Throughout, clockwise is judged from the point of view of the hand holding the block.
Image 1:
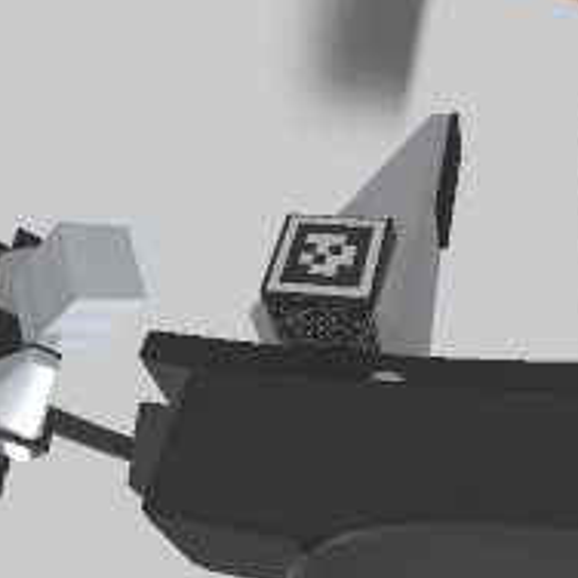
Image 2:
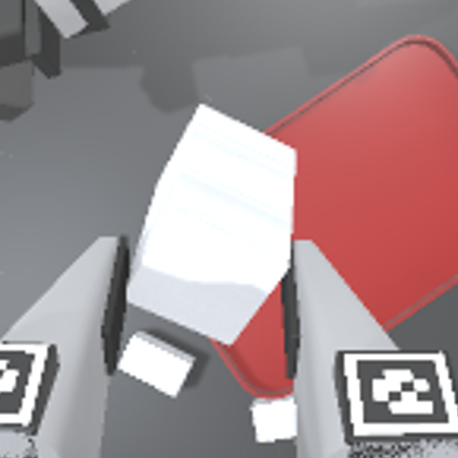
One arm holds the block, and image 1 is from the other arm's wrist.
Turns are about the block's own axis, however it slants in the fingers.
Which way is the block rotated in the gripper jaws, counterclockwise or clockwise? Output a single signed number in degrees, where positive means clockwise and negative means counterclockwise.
25
